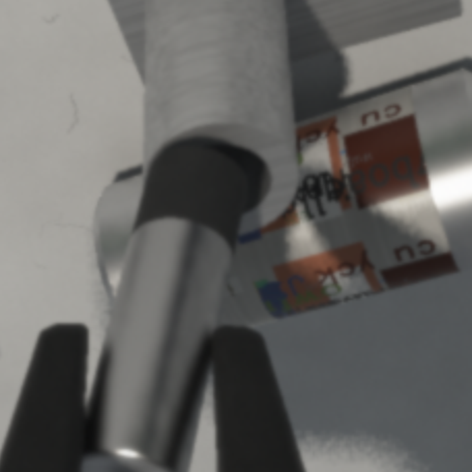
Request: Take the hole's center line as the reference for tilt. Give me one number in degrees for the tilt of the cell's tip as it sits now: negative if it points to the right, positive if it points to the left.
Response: -11°

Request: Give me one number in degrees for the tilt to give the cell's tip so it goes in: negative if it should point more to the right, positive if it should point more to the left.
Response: +11°

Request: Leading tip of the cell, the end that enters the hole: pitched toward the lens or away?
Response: Toward the lens

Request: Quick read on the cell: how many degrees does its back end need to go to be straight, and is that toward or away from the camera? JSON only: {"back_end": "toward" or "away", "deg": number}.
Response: {"back_end": "toward", "deg": 4}

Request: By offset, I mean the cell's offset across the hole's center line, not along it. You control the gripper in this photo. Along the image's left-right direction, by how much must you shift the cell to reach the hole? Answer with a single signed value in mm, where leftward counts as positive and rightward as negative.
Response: -3 mm

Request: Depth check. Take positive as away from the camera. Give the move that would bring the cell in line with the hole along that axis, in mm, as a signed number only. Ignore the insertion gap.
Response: +4

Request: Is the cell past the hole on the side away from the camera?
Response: No

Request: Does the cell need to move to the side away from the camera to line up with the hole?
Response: Yes
